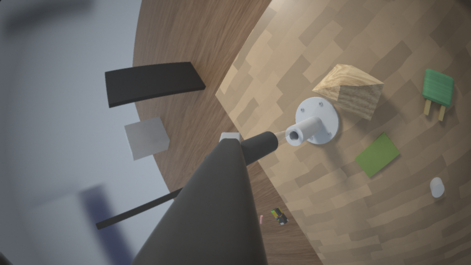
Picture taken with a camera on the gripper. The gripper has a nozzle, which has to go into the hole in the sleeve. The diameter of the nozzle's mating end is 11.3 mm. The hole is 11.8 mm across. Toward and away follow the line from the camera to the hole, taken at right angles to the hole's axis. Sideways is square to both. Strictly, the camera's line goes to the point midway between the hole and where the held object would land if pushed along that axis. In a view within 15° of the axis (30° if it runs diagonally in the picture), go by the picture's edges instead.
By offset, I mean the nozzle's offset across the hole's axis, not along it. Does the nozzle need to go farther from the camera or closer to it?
Farther from the camera, by 5.6 mm.

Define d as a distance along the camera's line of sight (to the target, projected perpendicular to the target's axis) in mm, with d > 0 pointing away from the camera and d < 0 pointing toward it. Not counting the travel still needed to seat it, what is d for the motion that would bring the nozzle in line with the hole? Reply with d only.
5.6

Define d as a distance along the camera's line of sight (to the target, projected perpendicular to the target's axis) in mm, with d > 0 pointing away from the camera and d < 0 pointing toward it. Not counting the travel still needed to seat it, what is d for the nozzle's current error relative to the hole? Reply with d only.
-5.6

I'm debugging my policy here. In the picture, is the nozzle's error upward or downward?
Upward

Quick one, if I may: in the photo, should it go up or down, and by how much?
Down, 6.6 mm
